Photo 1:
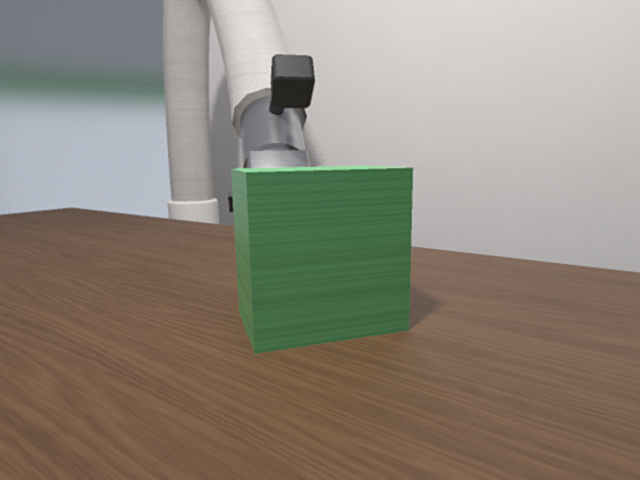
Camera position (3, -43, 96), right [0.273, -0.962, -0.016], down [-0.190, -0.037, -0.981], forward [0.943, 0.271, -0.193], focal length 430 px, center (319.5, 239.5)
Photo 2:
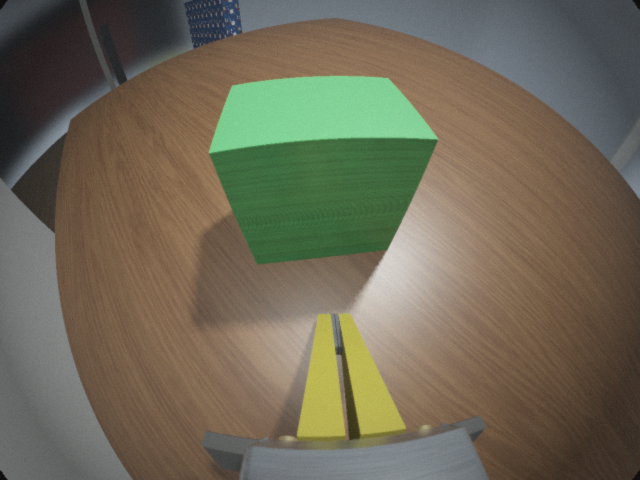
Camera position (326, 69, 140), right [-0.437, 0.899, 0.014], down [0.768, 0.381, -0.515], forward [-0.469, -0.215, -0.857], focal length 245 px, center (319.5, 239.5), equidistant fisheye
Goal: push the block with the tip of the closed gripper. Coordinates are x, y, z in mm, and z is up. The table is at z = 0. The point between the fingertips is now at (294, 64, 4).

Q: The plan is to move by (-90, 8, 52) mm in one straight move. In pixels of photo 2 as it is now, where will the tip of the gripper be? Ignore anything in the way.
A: (415, 154)

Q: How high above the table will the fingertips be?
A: 56 mm

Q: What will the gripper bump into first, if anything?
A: The block
